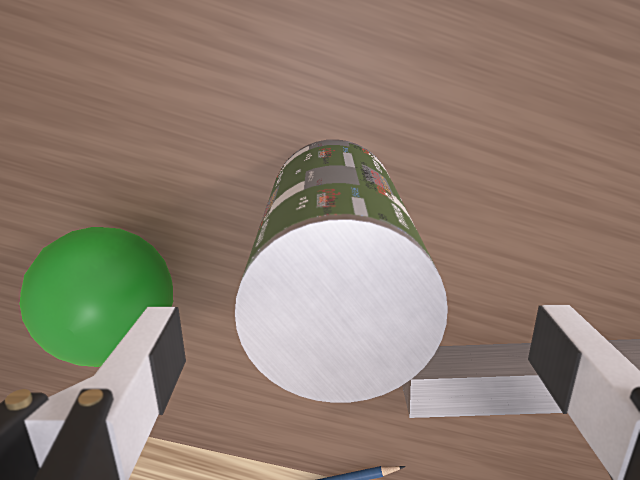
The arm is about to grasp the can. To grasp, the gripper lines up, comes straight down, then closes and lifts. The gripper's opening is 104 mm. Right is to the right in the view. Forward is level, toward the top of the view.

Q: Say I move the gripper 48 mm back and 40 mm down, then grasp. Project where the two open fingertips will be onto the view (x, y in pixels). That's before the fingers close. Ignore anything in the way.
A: (220, 376) and (471, 375)

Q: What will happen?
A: The fingers miss it, and close on air.

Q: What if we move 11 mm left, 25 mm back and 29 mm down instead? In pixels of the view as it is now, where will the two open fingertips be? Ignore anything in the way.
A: (183, 345) and (460, 344)

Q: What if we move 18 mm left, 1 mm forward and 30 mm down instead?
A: (154, 284) and (447, 282)

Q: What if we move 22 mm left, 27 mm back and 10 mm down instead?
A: (133, 385) and (440, 384)
